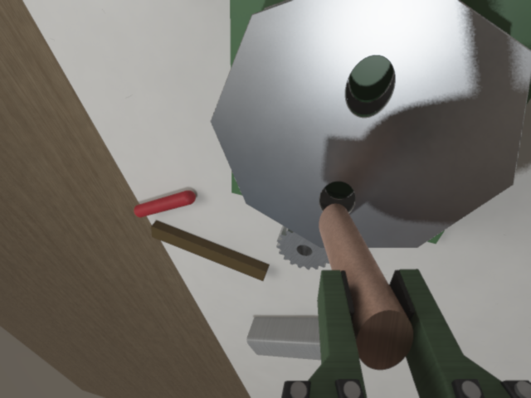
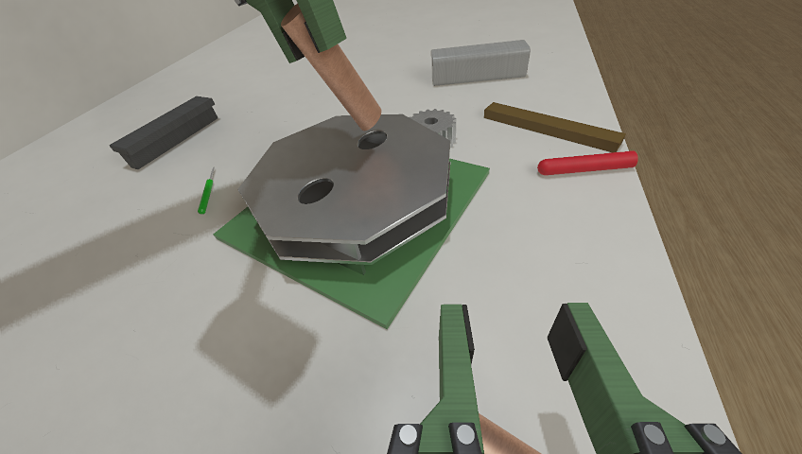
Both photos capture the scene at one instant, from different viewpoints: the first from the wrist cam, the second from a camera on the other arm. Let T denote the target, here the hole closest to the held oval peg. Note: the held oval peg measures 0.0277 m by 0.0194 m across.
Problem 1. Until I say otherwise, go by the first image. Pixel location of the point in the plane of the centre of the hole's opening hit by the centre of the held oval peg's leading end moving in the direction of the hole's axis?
(337, 207)
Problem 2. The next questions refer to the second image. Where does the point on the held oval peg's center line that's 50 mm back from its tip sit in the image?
(334, 68)
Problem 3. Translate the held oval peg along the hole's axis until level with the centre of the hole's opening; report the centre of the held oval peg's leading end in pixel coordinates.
(374, 136)
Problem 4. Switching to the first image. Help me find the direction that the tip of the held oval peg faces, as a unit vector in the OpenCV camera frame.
[0.02, -0.37, 0.93]
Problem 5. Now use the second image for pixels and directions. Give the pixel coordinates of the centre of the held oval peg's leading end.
(370, 118)
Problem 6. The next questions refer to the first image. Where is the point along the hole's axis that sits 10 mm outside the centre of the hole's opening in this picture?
(335, 210)
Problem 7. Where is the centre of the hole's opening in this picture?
(336, 200)
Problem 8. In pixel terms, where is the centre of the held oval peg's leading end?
(334, 223)
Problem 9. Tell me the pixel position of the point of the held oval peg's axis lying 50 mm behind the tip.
(354, 270)
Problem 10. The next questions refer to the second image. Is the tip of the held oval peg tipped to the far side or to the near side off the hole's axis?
Far side
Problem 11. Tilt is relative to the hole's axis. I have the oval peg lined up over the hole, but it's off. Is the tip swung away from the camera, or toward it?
Away from the camera.
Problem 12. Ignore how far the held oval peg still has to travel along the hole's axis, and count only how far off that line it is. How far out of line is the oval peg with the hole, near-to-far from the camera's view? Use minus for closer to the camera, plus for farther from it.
+5 mm
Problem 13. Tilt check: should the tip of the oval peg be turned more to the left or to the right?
left
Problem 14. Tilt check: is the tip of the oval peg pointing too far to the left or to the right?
right
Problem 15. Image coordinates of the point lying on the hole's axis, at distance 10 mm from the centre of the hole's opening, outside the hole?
(370, 129)
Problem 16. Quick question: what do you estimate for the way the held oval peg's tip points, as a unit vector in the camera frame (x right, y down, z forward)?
[0.46, 0.50, 0.73]
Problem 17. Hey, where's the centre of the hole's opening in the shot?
(372, 139)
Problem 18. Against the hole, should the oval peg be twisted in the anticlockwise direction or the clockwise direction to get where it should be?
clockwise
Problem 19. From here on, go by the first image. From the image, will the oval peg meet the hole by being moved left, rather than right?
Yes
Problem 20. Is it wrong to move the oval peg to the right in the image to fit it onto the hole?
Yes
